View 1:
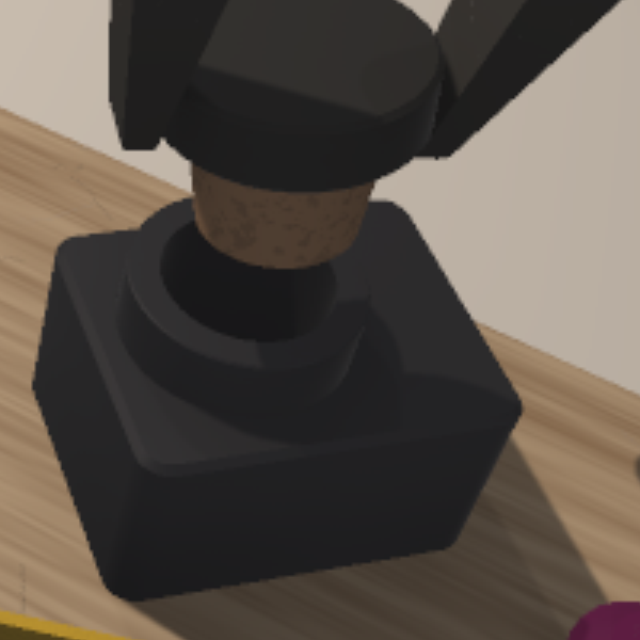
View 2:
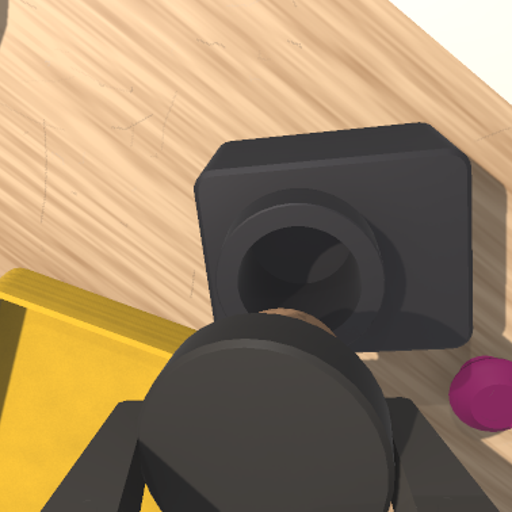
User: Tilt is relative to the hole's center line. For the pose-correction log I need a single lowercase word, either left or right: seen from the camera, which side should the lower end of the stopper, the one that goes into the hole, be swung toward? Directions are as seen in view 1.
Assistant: left

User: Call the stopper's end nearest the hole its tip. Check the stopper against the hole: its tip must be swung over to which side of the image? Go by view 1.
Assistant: Left

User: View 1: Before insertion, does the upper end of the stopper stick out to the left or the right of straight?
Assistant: left

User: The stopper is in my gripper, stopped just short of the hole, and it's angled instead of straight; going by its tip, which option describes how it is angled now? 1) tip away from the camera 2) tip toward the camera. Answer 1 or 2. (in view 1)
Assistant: 2

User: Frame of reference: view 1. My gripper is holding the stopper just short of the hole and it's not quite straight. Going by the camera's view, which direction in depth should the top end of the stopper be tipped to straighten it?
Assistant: Toward the camera

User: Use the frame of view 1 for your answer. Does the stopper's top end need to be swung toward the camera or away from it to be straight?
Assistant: The top end needs to be swung toward the camera.

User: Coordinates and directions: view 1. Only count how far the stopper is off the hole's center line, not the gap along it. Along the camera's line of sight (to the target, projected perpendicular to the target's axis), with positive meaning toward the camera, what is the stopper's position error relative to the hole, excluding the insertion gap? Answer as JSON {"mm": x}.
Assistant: {"mm": 8.3}

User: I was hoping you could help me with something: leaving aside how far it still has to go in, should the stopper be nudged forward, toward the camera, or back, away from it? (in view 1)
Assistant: back

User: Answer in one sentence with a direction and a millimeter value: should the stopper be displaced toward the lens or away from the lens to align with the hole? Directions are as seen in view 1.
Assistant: It should be displaced 8.3 mm away from the lens.
